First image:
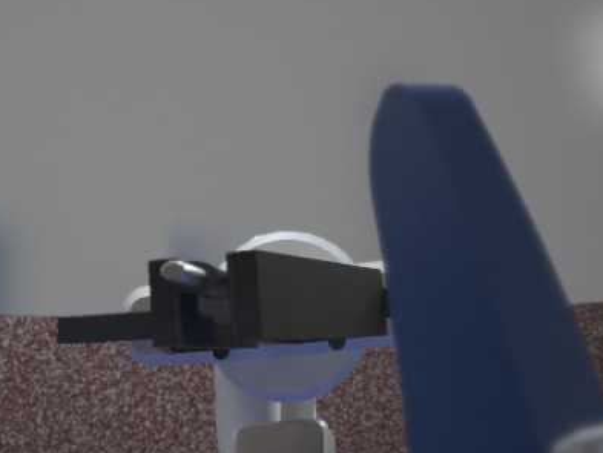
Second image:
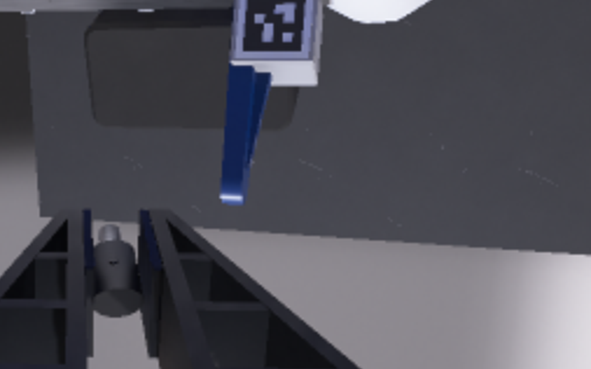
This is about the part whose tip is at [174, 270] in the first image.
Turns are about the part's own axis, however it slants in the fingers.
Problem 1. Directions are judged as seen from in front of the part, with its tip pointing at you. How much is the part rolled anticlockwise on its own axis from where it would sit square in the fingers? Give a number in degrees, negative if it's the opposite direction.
-6
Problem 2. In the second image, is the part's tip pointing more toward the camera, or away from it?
Away
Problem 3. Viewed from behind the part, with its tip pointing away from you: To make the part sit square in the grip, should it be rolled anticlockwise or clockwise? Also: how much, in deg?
Clockwise, 6 degrees
